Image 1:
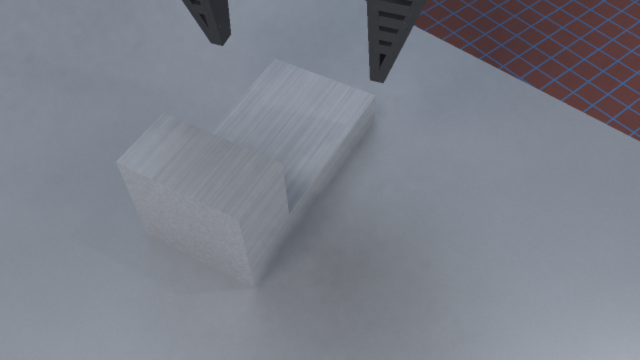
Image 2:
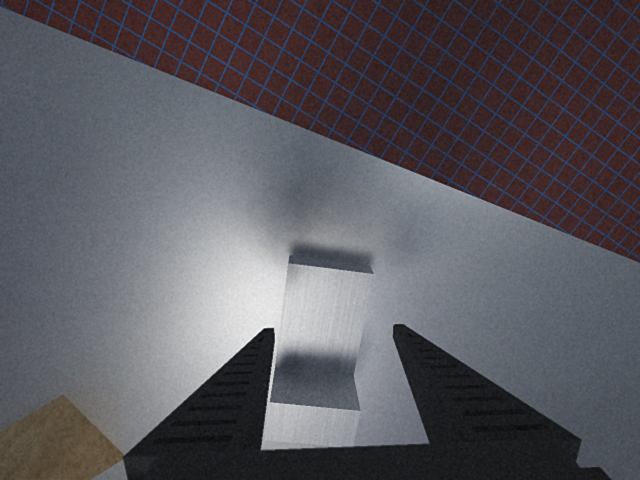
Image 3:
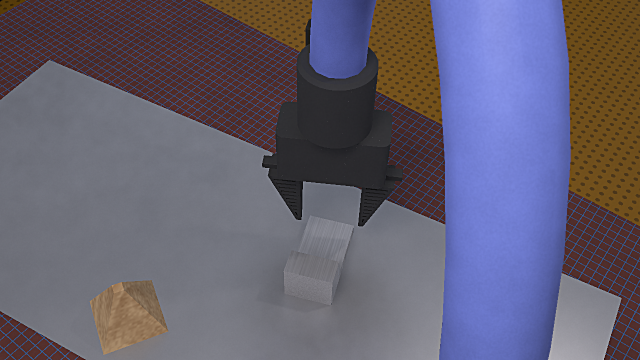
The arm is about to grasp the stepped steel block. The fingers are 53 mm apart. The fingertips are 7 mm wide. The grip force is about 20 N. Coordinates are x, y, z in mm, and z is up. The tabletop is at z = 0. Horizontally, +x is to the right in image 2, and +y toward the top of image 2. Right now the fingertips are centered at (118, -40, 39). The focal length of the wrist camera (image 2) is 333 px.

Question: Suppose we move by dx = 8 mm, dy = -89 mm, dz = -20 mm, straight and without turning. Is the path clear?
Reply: No.

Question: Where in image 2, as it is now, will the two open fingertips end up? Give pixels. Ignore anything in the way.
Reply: (297, 449) and (388, 446)

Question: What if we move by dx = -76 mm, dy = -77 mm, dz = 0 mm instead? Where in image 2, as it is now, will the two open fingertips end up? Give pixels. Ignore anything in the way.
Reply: (128, 472) and (234, 468)

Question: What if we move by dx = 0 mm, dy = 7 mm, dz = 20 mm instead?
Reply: (269, 346) and (406, 342)
